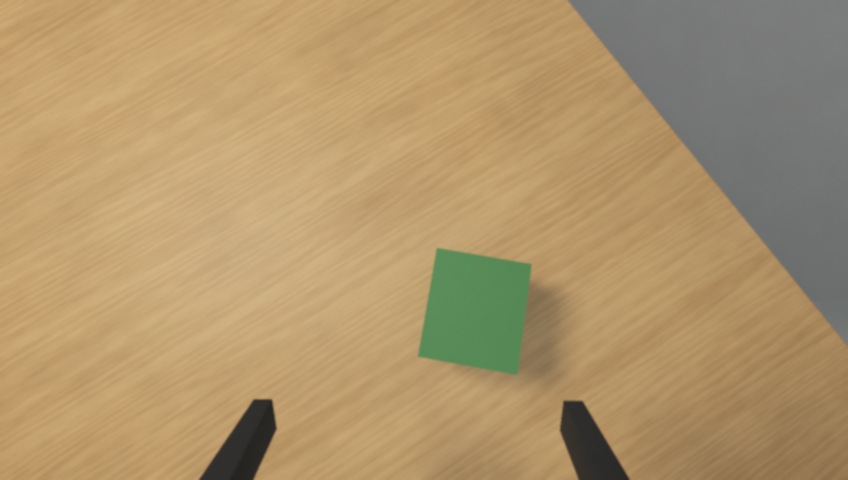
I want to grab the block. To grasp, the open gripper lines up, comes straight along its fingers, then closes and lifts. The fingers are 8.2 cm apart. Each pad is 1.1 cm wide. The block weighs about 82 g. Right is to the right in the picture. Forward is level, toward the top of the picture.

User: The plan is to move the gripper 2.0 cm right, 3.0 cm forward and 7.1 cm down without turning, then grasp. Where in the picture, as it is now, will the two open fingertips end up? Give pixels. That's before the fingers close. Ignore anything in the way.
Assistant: (376, 312) and (553, 312)

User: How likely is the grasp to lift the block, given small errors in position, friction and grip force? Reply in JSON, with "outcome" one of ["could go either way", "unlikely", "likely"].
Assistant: {"outcome": "likely"}

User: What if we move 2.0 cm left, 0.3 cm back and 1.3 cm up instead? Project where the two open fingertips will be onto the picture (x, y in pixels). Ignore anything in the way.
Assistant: (177, 436) and (498, 438)

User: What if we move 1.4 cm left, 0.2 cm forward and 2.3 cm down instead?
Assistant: (257, 392) and (497, 393)
